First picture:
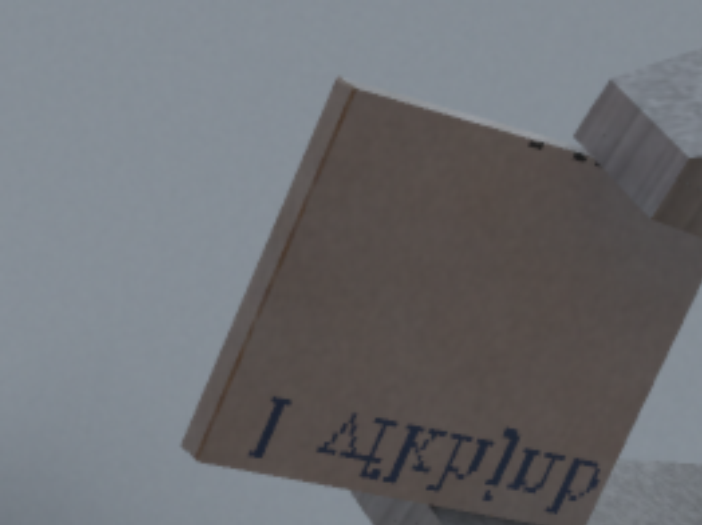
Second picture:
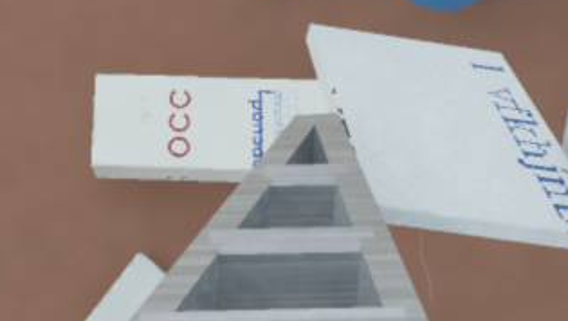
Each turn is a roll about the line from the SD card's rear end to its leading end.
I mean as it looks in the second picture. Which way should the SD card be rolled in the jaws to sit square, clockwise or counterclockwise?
Counterclockwise
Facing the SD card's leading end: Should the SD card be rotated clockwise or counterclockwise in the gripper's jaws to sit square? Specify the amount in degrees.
Clockwise, 11°
